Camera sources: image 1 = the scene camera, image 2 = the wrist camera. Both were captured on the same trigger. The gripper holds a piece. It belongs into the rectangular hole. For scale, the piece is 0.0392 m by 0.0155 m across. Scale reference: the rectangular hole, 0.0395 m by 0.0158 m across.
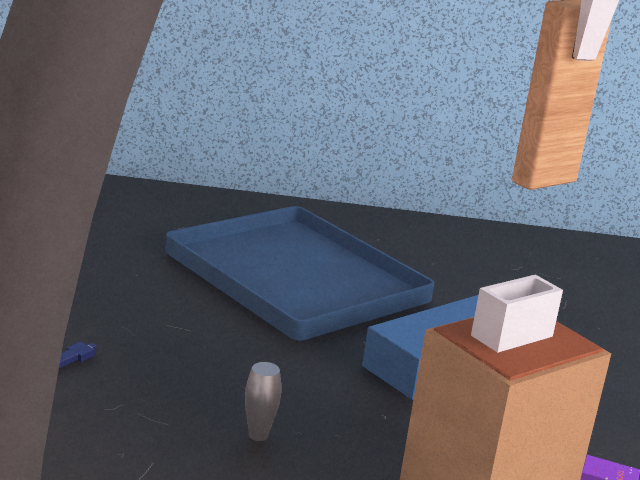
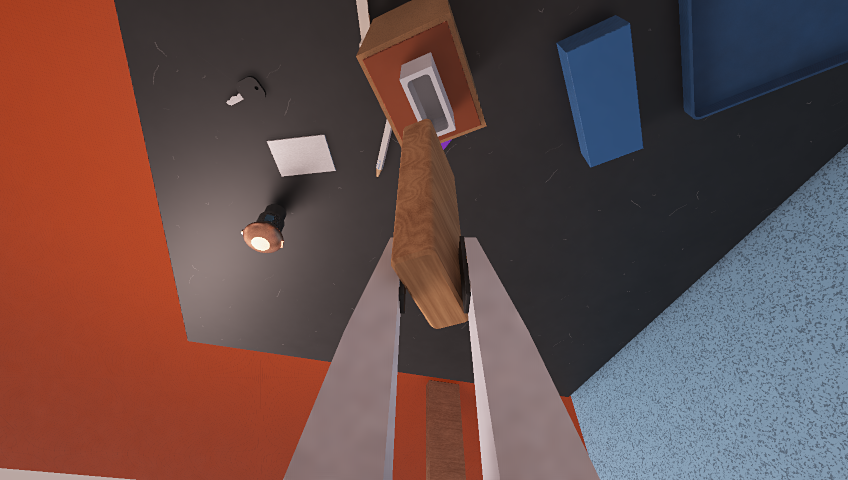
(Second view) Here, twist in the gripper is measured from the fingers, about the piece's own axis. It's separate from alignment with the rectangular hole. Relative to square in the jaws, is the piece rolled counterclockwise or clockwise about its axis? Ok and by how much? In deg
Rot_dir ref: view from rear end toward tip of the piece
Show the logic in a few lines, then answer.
Across its tip, its midline runs from [418, 158] to [441, 149]
Square in the fingers, that would run from [417, 153] to [441, 153]
So it's rolled about 22° counterclockwise
So: counterclockwise, 22°

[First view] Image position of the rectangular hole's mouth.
[521, 289]

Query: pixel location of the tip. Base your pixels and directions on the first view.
[543, 181]

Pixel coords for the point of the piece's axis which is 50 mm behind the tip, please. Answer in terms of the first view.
[561, 94]

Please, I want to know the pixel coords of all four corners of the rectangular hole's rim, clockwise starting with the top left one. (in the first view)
[487, 289], [535, 277], [555, 288], [507, 301]

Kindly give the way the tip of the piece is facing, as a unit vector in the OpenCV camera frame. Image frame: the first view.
[-0.11, 0.91, 0.39]

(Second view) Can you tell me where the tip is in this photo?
[429, 153]

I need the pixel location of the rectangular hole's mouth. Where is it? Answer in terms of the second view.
[428, 106]

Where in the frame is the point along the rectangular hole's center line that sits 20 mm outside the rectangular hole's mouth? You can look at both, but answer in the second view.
[429, 118]

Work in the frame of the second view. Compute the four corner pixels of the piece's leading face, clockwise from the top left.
[404, 128], [428, 119], [452, 177], [431, 184]

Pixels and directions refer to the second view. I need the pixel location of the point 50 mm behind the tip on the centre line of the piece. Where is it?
[431, 209]

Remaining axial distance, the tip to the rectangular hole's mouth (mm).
66.0 mm

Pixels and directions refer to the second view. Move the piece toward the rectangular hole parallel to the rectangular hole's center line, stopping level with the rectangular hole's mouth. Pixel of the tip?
[428, 106]

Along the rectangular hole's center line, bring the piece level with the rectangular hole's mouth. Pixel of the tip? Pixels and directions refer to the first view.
[521, 289]
